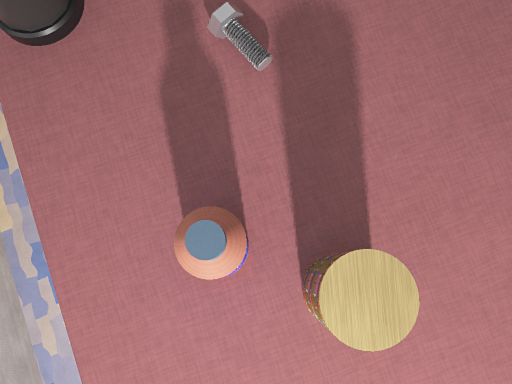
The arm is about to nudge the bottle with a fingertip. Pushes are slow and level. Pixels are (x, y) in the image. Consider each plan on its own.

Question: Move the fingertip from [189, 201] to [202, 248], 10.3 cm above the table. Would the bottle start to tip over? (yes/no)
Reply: yes

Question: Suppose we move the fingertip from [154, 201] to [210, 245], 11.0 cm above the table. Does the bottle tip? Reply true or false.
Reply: true
